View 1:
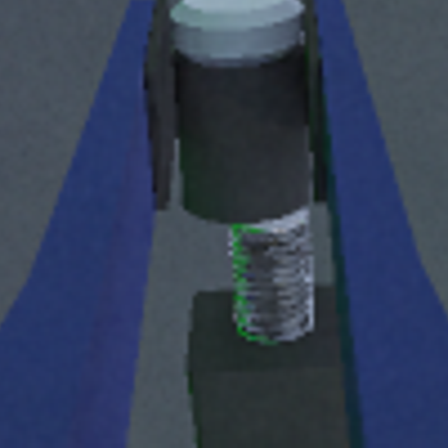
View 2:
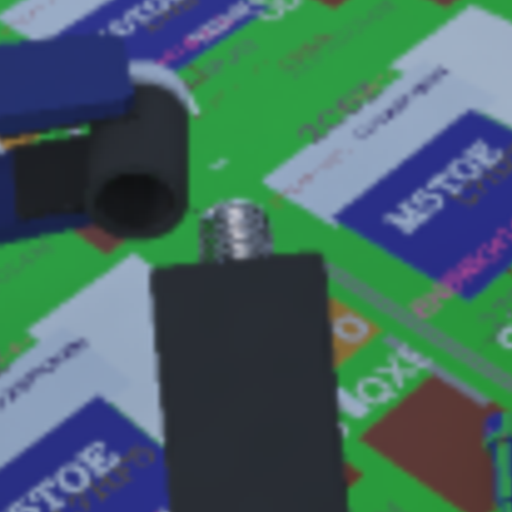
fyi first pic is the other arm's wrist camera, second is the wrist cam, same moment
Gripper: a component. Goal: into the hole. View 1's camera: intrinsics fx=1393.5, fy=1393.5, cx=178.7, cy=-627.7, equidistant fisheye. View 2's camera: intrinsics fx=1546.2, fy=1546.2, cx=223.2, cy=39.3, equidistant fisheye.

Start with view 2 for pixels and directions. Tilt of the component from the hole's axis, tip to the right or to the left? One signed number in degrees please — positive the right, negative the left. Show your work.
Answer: Tip at (234, 225)
30 mm back along its center line: (249, 395)
If it were straight, that would be at (239, 396)
The difference has a component of 9.8 px to the right
At about 8.36 px/mm, that's 9.8 / 8.36 = 1.2 mm
Its rear end leans asin(1.2 / 30) = 2° that way, so its tip points to the left
Answer: -2
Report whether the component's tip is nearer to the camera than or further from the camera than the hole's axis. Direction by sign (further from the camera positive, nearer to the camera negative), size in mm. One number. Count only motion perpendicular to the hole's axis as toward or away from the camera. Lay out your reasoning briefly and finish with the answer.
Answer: View 2: tip at (234, 225), hole at (136, 203)
View 1: tip at (269, 212), hole at (246, 198)
Let g be the gap along the axis, d the offset away from view 2's camera, and s the offset to the right in view 2
s ≈ 13.3 mm
In view 2 it looks 2.4 mm out along the axis: 0.68 g + 0.73 d - 0.03 s = 2.4
In view 1 it looks 2.6 mm across the axis (right is positive): -1.0 d - 0.07 s = 2.6
Solving: g = 7.9 mm, d = -3.5 mm
Answer: -3.5
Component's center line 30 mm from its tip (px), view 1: (279, 403)
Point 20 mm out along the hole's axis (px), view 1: (254, 345)
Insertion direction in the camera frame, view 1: [-0.06, -0.98, 0.18]
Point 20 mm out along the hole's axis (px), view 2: (132, 308)
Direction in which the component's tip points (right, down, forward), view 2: [-0.06, -0.59, 0.81]
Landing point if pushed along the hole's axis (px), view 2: (232, 185)
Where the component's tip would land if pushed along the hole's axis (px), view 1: (266, 155)
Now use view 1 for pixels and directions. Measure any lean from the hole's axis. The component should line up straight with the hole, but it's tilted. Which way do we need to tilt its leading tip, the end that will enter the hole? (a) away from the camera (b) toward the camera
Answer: a
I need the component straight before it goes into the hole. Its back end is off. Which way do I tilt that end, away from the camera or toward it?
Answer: Toward the camera.
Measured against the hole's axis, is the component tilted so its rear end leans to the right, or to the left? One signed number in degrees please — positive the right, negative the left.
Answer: 0
